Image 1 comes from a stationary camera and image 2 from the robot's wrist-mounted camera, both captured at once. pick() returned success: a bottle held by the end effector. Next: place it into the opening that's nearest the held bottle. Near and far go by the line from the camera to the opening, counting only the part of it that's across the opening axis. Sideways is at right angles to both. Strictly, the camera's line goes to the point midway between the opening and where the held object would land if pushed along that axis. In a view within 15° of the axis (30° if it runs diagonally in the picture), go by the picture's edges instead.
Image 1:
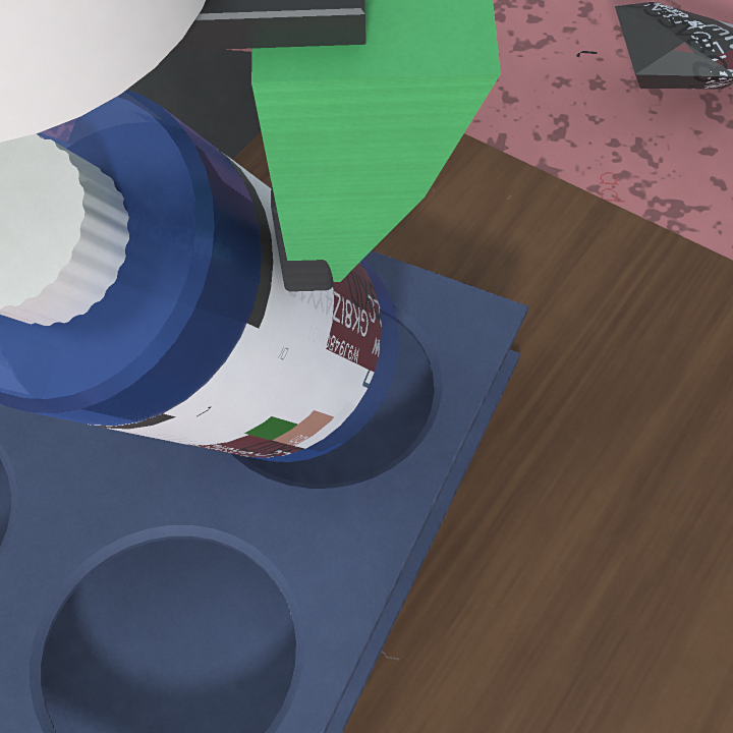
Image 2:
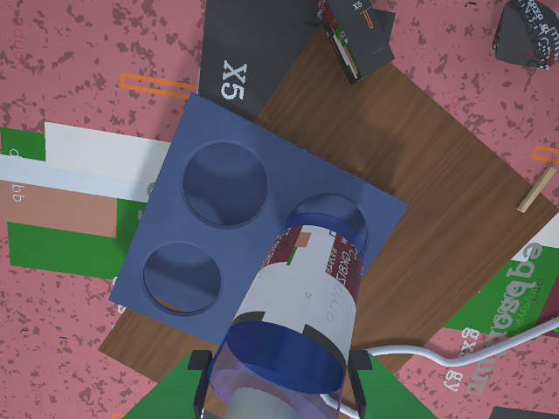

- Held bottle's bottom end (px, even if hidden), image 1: [292, 348]
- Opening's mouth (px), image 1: [323, 382]
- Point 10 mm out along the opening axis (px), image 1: [321, 360]
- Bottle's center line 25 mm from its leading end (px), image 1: [247, 328]
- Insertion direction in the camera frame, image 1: [0.02, 0.55, 0.84]
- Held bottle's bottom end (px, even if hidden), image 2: [320, 245]
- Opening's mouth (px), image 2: [327, 235]
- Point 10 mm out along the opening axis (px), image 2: [329, 240]
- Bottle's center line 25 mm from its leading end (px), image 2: [310, 274]
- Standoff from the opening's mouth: 16.4 mm
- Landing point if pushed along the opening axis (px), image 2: [317, 236]
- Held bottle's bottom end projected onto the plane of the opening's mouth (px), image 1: [297, 385]

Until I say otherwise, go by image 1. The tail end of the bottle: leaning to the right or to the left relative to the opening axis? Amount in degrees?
21° left

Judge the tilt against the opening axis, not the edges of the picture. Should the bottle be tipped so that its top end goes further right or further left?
right

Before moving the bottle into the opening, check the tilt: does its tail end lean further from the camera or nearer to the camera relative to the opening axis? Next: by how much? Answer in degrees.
20° nearer

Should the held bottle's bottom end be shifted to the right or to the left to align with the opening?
Right

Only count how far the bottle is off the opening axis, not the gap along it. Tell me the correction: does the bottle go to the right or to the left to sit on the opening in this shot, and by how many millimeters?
To the right, 6.5 millimeters

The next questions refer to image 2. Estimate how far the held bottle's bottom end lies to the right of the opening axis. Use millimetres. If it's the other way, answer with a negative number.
-6.3
